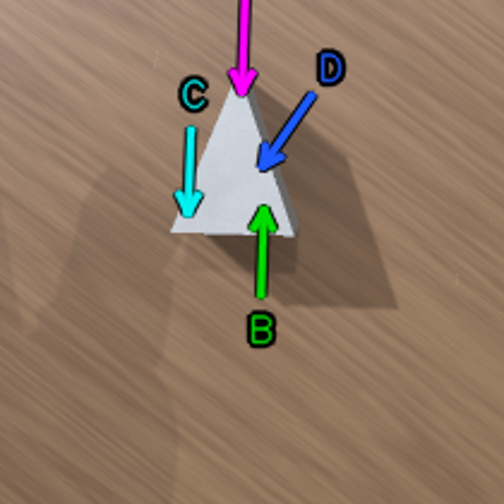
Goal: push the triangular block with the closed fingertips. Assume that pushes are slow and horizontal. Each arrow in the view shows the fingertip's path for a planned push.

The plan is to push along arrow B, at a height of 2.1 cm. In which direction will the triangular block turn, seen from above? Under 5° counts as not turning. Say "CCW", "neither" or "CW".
CCW
